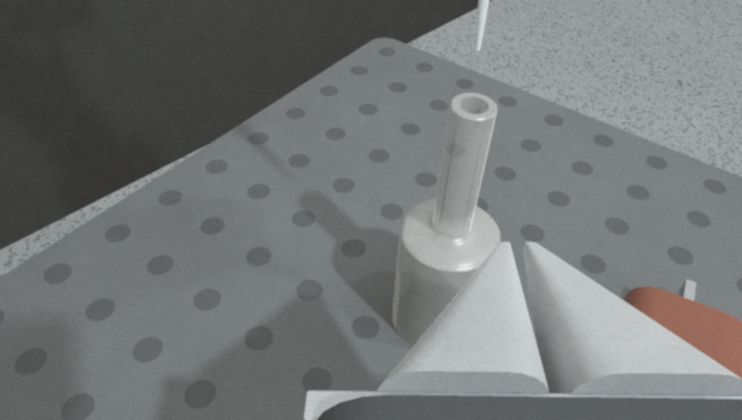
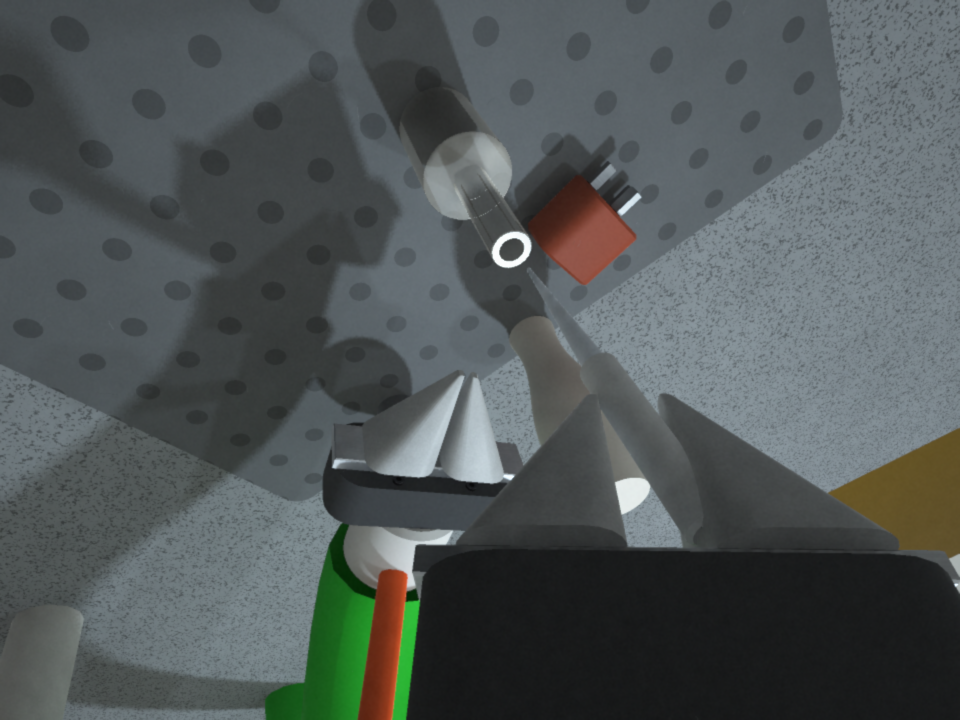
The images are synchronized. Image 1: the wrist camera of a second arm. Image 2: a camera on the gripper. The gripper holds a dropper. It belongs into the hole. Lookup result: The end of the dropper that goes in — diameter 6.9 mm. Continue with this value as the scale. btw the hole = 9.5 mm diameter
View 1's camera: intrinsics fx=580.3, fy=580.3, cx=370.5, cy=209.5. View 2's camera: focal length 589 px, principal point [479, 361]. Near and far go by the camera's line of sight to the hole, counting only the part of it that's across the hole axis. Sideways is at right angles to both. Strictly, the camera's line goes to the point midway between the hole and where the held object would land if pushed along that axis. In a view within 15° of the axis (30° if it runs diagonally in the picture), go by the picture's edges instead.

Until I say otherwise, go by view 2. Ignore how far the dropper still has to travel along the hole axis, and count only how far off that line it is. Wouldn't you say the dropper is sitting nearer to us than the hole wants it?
Yes
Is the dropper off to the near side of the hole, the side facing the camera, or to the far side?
near
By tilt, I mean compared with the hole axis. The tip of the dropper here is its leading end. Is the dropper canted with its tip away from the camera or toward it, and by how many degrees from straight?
Tip away from the camera, 4°
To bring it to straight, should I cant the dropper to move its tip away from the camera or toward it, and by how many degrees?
Tip toward the camera, 4°
